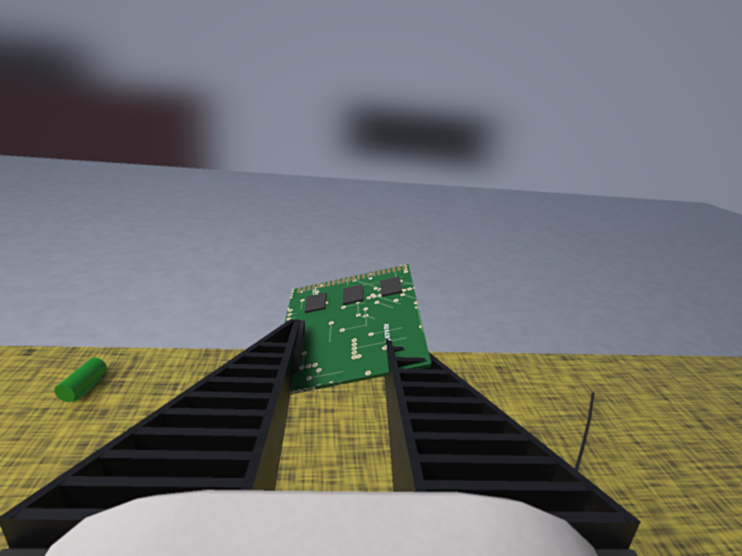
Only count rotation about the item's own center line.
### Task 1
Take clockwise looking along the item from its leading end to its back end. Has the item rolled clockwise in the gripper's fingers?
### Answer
Yes
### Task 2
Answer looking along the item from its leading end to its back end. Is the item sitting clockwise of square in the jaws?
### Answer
Yes
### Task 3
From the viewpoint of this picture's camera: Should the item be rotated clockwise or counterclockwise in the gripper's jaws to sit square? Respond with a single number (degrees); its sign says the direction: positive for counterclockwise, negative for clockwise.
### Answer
-16.8
